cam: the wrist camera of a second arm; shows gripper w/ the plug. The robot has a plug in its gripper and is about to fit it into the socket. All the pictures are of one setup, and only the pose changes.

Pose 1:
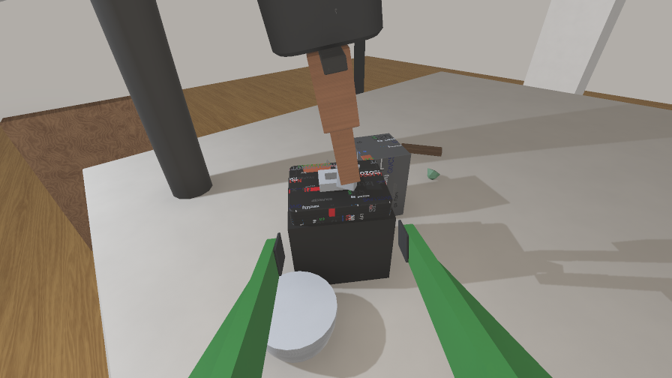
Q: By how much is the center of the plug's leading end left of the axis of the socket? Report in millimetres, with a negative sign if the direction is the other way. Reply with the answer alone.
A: -10

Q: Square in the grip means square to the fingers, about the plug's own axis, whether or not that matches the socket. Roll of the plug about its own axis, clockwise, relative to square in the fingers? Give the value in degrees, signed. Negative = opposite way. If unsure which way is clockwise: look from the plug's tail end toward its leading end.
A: 29

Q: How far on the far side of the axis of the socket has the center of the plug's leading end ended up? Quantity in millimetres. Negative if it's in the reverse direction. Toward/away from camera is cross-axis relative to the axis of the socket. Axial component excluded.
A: -14

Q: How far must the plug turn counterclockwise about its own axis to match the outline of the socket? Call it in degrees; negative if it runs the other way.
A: 29
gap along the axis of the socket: 0 mm

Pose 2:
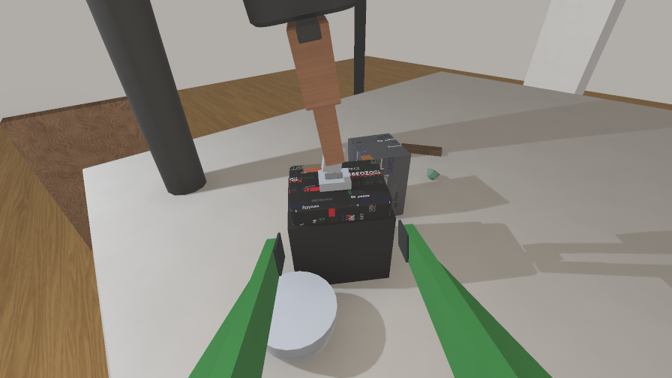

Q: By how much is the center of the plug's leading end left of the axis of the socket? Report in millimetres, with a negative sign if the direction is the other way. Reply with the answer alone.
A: 3

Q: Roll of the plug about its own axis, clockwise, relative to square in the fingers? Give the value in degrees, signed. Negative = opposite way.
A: 0

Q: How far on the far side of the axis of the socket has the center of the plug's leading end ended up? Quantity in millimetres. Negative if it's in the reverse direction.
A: -5

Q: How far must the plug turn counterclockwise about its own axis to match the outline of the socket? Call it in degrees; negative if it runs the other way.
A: 0
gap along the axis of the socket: 10 mm

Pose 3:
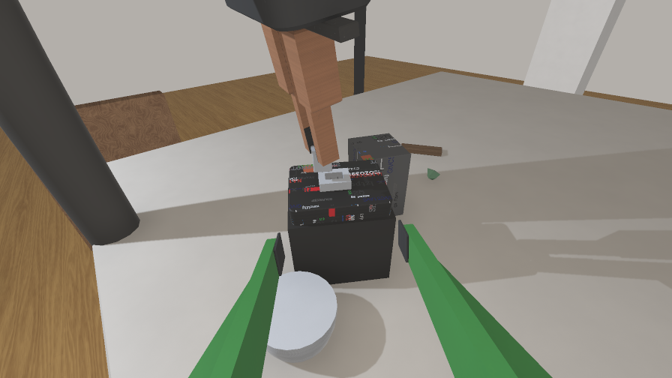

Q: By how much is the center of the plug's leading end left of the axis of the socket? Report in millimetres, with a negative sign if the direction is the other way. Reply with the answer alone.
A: 9

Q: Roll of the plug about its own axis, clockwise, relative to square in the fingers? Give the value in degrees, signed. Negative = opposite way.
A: 25

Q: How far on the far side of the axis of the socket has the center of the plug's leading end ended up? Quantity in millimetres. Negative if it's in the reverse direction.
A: -2

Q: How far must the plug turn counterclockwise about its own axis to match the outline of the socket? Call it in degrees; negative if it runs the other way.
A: 2
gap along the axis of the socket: 9 mm

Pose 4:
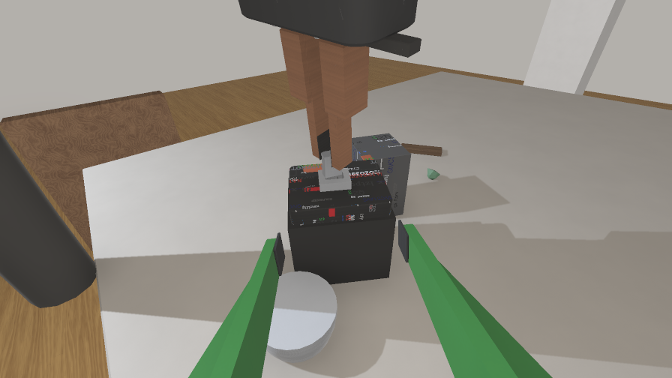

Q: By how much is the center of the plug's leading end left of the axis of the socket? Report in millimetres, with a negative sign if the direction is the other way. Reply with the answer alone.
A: 2

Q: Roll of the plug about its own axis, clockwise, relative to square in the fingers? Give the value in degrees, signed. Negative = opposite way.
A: 24

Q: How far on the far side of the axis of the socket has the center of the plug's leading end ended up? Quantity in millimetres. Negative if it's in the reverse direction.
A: 0

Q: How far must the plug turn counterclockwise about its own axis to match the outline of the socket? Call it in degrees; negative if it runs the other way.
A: -15
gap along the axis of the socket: 2 mm

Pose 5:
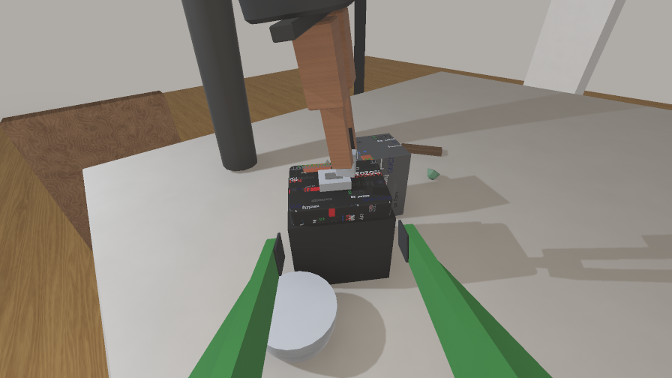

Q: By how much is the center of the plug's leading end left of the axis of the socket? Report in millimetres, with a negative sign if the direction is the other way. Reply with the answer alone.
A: -10

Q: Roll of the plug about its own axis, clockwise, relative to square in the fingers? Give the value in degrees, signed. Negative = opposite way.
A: 0

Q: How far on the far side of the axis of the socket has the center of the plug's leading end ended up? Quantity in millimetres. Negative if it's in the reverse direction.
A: -11

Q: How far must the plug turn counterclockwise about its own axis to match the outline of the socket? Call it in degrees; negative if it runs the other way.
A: 18
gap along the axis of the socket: 10 mm

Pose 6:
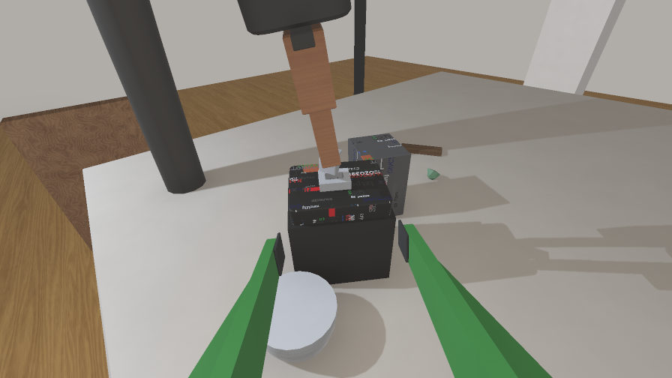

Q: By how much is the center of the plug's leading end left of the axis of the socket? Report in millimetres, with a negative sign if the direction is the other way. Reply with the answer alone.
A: 4

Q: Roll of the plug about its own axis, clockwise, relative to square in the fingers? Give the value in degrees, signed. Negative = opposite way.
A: 31

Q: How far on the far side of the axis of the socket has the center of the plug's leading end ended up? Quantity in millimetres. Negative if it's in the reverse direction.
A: -1

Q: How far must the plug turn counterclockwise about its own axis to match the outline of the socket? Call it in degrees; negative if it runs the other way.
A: 31
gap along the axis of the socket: 6 mm

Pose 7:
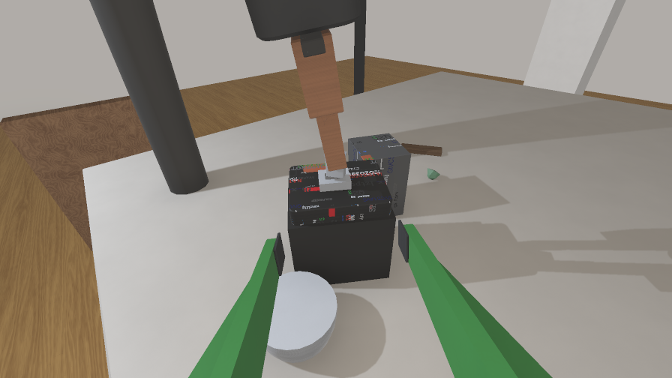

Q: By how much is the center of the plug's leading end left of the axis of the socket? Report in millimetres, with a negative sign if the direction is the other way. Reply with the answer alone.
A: -2

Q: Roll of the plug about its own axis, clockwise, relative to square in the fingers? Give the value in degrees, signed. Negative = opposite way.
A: 21

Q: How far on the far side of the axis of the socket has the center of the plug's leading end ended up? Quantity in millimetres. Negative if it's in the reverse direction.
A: -4

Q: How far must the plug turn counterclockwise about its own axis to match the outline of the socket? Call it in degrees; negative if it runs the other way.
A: 21
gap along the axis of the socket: 4 mm

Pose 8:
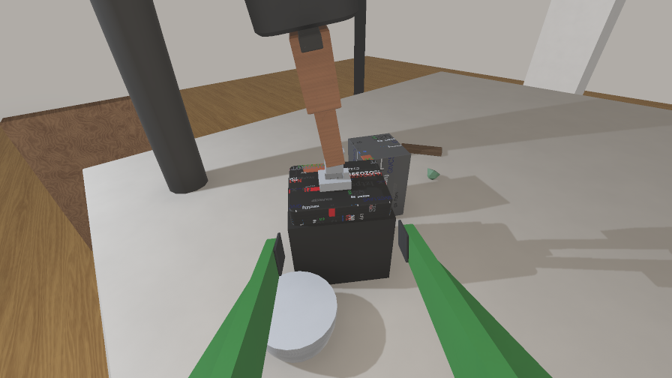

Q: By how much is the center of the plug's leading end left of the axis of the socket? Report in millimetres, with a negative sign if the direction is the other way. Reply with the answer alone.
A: 0

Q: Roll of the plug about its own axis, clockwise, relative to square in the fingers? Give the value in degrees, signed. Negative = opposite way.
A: 0

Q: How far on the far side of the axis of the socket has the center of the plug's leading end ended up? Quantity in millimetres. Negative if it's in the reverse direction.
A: 0

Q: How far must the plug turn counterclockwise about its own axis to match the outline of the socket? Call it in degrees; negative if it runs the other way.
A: 0
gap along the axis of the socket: 5 mm
